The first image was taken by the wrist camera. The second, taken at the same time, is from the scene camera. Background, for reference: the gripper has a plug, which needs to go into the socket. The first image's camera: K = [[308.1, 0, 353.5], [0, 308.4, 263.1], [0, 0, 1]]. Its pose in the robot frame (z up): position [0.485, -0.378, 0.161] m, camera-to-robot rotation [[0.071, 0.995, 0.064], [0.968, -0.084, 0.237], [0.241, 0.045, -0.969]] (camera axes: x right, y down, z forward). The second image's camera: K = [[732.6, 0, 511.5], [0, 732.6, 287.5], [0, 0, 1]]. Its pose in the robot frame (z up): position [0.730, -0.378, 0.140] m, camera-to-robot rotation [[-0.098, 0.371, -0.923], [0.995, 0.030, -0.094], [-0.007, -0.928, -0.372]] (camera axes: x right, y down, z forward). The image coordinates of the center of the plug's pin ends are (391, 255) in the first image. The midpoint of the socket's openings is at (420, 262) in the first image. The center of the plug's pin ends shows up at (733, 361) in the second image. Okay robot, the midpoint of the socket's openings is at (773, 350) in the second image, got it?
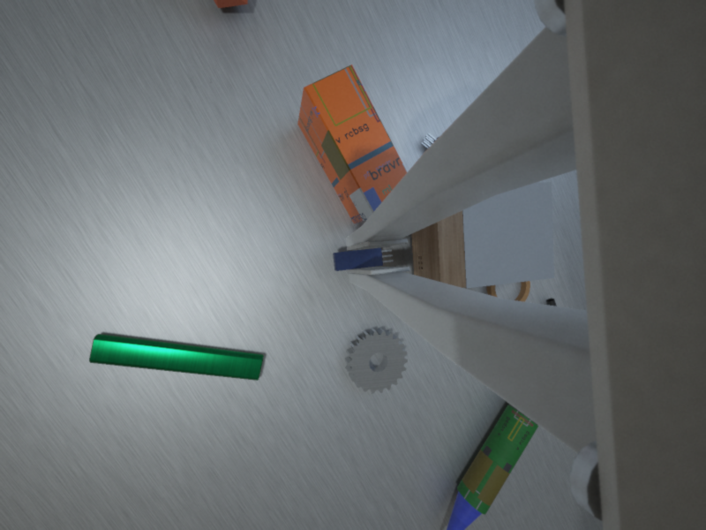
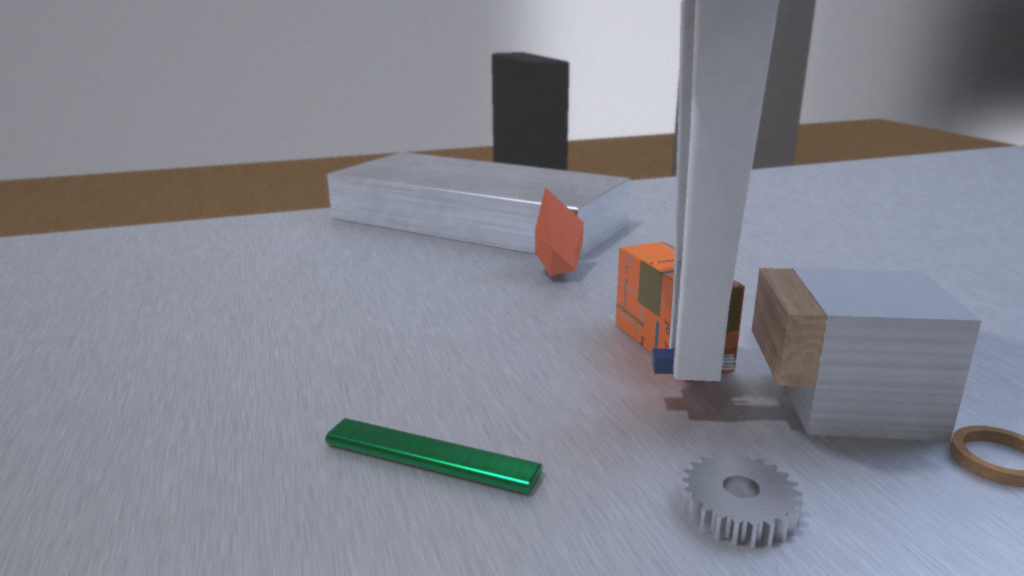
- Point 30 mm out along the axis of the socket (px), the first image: (359, 268)
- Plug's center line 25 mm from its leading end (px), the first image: (341, 261)
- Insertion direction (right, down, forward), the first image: [0.97, -0.08, 0.24]
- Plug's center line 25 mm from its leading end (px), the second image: (662, 361)
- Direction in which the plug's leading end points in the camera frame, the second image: [1.00, 0.00, -0.07]
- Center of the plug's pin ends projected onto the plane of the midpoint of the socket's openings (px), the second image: (768, 362)
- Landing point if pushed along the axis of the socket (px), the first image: (413, 253)
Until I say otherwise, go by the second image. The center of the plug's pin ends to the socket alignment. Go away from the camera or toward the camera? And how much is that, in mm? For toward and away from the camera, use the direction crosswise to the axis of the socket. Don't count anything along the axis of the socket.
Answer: Toward, 7.0 mm
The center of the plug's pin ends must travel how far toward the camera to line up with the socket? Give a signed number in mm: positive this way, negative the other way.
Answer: 7.0
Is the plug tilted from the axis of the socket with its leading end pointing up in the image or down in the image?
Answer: Up
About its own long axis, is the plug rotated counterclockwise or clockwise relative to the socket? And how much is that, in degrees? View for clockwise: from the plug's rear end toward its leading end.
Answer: Counterclockwise, 3 degrees
